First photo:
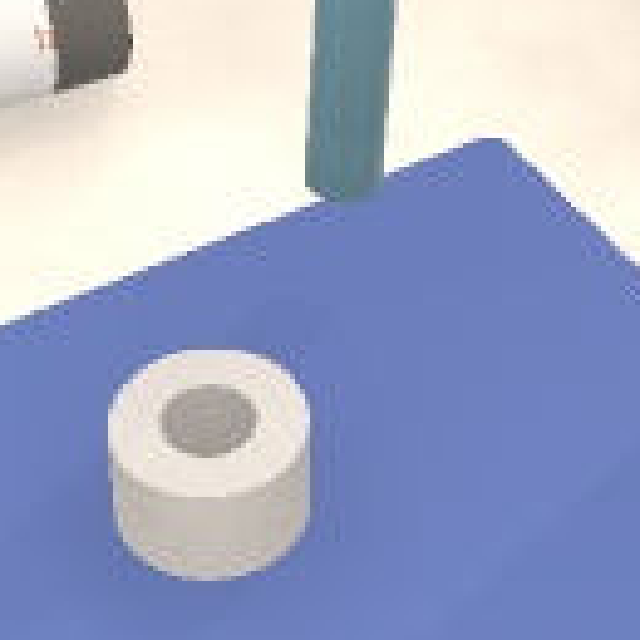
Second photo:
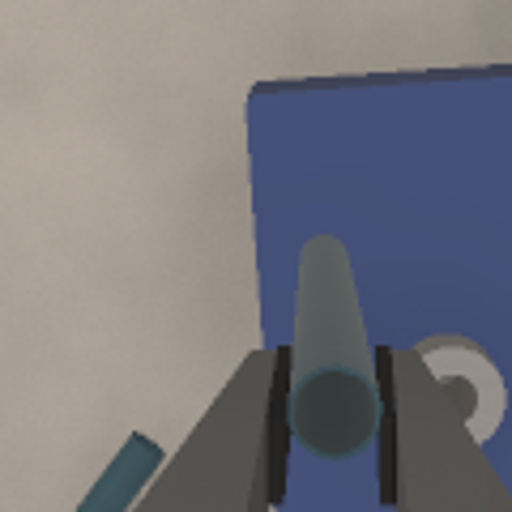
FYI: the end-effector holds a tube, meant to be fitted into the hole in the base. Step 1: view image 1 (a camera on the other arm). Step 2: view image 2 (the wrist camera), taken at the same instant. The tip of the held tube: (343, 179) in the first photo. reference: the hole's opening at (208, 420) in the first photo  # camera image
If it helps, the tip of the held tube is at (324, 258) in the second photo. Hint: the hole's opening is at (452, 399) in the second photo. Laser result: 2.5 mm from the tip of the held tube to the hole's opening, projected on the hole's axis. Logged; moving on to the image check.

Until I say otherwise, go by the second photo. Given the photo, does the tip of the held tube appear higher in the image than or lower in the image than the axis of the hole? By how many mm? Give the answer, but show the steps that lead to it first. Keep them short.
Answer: Tip at (324, 258), hole at (452, 399)
Gap along the axis ≈ 2.5 mm
Pushed straight in, it lands at (323, 256)
Its miss has a component of 144.6 px up in the image
Scale that way ≈ 5.68 px/mm
Offset = 144.6 / 5.68 = 25.5 mm
=> 25.5 mm higher
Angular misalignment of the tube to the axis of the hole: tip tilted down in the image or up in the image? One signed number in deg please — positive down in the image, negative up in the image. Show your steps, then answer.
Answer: Tip at (324, 258)
50 mm back along its center line: (326, 288)
If it were straight, that would be at (332, 314)
The difference has a component of 25.8 px up in the image
At about 6.86 px/mm, that's 25.8 / 6.86 = 3.8 mm
Its tail end leans asin(3.8 / 50) = 4° that way, so its tip points down in the image
=> +4
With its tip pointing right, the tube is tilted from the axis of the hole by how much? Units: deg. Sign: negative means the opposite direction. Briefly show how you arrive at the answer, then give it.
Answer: Tip at (324, 258)
50 mm back along its center line: (326, 288)
If it were straight, that would be at (332, 314)
The difference has a component of 6.7 px left
At about 6.94 px/mm, that's 6.7 / 6.94 = 1.0 mm
Its tail end leans asin(1.0 / 50) = 1° that way, so its tip points right
=> +1
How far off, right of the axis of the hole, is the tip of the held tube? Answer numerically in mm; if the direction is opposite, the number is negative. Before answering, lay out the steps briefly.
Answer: Tip at (324, 258), hole at (452, 399)
Gap along the axis ≈ 2.5 mm
Pushed straight in, it lands at (323, 256)
Its miss has a component of 128.9 px left
Scale that way ≈ 5.75 px/mm
Offset = 128.9 / 5.75 = 22.4 mm
=> -22.4
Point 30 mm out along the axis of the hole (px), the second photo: (470, 445)
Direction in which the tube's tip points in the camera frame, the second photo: [-0.02, -0.01, 1.00]
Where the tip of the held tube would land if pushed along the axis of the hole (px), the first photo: (343, 197)
